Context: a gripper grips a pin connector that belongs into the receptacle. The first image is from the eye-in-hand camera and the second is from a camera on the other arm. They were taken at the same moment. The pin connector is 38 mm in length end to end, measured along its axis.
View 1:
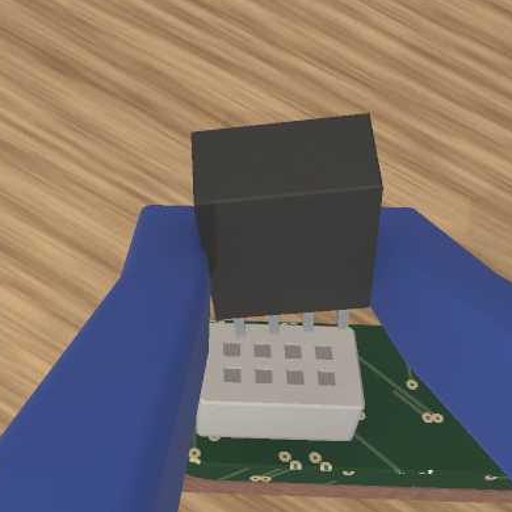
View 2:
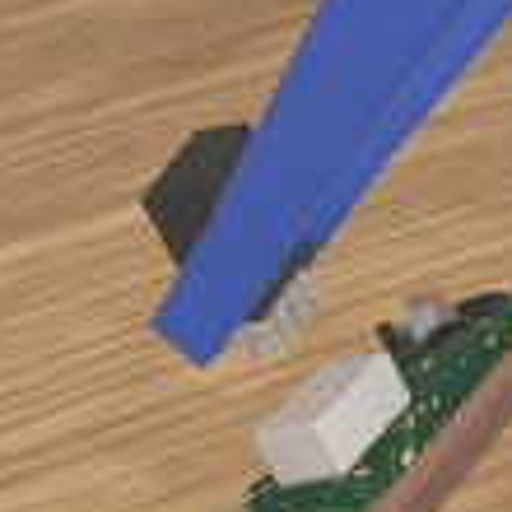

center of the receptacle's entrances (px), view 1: [279, 362]
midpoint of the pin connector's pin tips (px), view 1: [289, 313]
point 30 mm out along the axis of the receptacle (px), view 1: [305, 239]
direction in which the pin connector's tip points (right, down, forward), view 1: [0.15, 0.52, 0.84]
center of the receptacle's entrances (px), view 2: [319, 392]
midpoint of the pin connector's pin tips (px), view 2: [286, 331]
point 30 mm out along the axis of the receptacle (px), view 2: [243, 248]
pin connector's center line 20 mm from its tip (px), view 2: [238, 241]
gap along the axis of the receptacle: 12.8 mm
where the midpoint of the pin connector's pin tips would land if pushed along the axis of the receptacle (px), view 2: [318, 392]
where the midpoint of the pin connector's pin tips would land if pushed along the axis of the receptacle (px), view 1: [279, 361]
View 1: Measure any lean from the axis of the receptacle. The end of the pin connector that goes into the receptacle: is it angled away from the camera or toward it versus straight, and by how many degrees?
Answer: Away from the camera, 10.2°
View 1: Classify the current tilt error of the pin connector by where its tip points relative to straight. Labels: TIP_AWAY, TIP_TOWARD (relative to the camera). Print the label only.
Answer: TIP_AWAY
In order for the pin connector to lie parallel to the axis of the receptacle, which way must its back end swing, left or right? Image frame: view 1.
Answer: right
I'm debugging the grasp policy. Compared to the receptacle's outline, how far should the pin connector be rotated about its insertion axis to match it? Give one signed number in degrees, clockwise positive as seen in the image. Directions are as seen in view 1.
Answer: 1.7°
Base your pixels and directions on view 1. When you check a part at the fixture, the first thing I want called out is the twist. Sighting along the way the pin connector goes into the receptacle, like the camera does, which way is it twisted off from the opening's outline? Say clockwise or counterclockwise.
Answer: counterclockwise
